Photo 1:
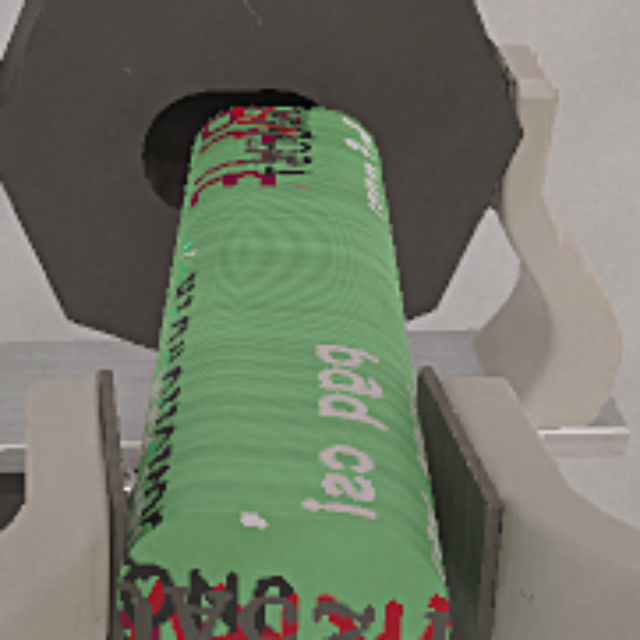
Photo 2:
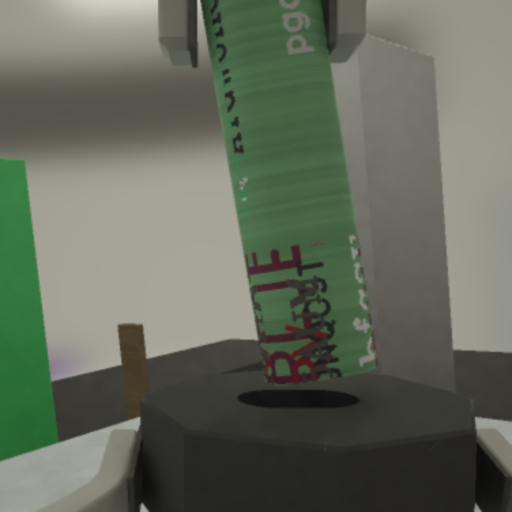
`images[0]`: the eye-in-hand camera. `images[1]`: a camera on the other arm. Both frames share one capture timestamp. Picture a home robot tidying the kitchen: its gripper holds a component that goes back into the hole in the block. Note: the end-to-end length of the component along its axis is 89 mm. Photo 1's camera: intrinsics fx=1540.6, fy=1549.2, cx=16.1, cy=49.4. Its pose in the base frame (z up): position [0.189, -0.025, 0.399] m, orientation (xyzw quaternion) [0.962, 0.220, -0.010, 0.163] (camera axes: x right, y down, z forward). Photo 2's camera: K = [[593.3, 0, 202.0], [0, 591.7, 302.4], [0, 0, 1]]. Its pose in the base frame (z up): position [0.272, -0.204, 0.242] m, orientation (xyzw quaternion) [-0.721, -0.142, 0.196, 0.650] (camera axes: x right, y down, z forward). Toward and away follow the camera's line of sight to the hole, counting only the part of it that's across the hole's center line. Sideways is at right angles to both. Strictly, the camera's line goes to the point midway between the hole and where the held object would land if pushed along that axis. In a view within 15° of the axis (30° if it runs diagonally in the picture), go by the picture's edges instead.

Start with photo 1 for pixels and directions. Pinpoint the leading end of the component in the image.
(284, 165)

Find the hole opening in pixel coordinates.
(239, 153)

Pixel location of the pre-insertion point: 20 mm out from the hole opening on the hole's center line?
(263, 214)

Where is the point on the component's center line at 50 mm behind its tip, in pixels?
(283, 352)

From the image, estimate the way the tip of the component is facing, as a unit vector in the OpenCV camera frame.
[0.17, -0.29, 0.94]

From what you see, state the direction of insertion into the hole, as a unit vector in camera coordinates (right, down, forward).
[0.00, -0.29, 0.96]

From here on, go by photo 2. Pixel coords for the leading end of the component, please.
(321, 372)

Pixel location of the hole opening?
(297, 398)

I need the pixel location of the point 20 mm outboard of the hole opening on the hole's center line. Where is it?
(298, 303)

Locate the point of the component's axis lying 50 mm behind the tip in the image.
(281, 134)

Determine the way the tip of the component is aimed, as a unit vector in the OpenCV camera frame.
[0.17, 0.98, 0.05]

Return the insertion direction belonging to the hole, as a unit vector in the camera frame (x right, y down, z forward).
[0.01, 1.00, 0.07]

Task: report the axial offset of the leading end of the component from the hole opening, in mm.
5 mm

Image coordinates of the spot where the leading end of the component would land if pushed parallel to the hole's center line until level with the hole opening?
(320, 397)

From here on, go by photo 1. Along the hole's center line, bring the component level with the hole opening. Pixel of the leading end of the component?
(277, 150)

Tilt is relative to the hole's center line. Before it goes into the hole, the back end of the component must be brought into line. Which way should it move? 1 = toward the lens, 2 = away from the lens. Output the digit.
2

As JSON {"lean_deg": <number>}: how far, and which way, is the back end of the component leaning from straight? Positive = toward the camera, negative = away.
{"lean_deg": 4.1}

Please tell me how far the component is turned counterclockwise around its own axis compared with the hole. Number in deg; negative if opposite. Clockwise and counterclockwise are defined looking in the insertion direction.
-1.1

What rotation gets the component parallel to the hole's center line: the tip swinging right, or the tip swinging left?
left

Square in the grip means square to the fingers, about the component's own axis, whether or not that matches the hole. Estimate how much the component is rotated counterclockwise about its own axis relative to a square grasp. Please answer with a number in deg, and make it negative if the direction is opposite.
0.0

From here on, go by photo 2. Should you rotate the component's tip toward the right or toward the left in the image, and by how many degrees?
Toward the left, 9.5°

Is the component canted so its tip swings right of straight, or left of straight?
Right
